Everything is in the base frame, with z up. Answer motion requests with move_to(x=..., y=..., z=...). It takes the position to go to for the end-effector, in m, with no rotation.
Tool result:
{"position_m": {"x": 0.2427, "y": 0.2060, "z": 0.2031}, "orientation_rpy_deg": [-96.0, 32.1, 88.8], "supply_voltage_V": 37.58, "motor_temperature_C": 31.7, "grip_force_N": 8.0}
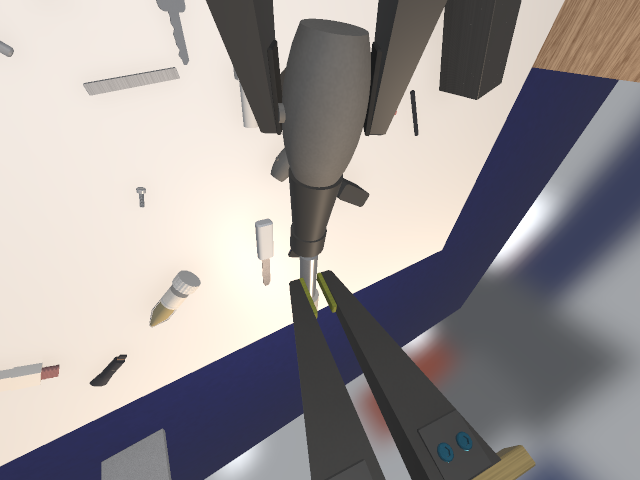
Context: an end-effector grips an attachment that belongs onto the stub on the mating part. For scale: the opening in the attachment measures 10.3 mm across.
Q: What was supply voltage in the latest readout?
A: 37.58 V
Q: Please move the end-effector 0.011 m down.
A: move_to(x=0.2427, y=0.2060, z=0.1921)
